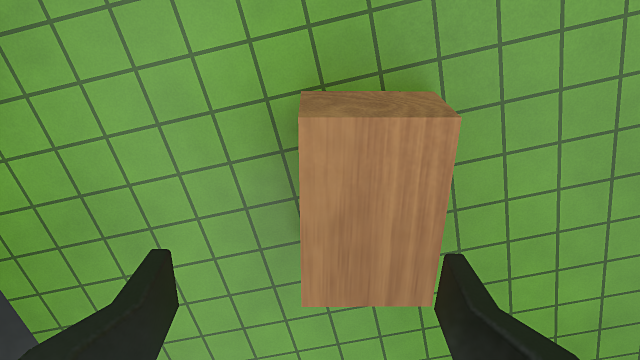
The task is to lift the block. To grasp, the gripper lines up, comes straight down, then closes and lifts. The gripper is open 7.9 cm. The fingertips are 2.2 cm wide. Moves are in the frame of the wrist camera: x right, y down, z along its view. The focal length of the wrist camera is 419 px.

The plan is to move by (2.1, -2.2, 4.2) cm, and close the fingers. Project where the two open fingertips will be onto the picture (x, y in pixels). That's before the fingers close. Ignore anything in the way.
(263, 198) and (460, 202)

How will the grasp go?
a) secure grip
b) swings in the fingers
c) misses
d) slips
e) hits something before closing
a

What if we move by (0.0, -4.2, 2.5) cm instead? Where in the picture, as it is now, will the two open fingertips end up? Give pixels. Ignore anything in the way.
(199, 146) and (419, 151)

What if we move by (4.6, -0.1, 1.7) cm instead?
(329, 264) and (559, 268)

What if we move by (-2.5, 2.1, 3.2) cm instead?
(138, 315) and (349, 318)
